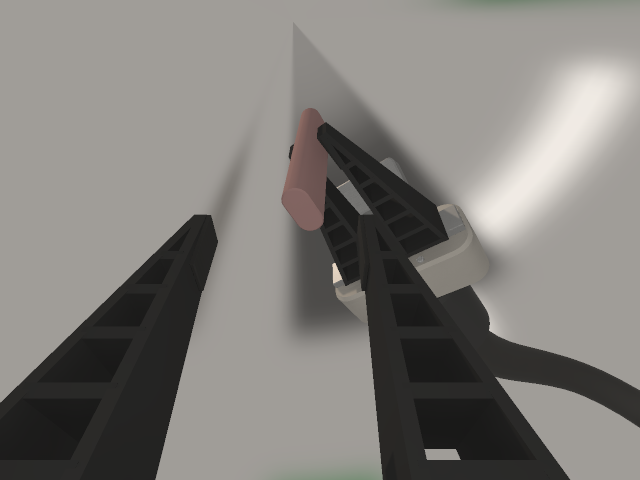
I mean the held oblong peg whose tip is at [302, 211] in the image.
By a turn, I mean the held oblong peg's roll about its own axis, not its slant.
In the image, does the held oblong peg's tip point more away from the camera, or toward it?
toward
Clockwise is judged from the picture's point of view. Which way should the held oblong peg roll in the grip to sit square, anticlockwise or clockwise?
anticlockwise
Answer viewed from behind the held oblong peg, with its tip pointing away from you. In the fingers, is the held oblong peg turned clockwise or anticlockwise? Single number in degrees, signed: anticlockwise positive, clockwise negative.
6
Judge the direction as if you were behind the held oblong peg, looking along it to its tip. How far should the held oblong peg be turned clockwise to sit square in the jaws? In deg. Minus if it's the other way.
6
